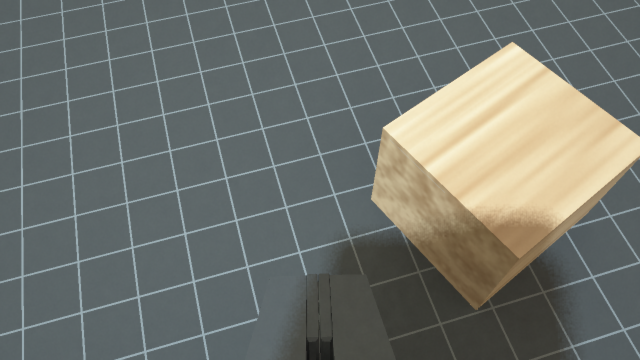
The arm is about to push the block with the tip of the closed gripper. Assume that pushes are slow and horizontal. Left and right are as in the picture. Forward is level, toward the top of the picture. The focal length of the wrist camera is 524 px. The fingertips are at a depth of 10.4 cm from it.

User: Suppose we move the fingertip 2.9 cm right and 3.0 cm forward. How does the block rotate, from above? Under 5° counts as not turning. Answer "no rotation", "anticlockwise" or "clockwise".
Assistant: clockwise
